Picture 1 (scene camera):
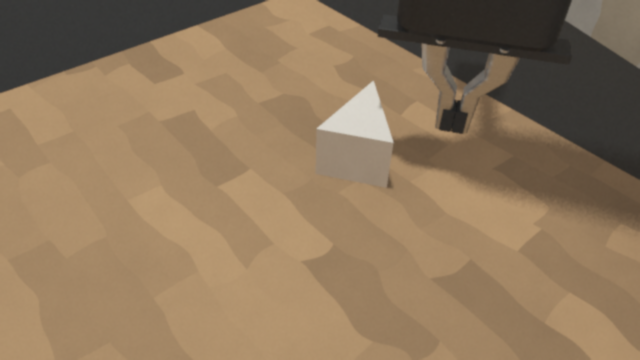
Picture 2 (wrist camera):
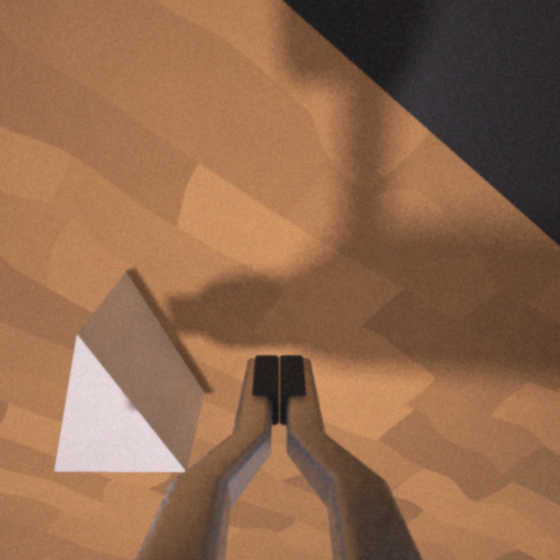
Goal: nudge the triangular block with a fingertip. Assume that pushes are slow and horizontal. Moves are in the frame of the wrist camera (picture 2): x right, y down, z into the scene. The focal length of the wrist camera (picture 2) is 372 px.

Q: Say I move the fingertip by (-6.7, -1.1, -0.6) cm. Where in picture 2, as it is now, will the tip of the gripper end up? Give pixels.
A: (61, 340)

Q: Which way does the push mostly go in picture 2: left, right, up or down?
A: left

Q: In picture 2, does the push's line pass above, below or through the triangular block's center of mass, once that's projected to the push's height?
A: Above it

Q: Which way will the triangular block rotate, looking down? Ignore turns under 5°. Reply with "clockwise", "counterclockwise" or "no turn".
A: counterclockwise

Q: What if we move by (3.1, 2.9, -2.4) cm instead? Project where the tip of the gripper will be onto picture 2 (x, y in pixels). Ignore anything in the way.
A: (396, 505)

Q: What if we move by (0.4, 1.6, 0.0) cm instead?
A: (292, 418)
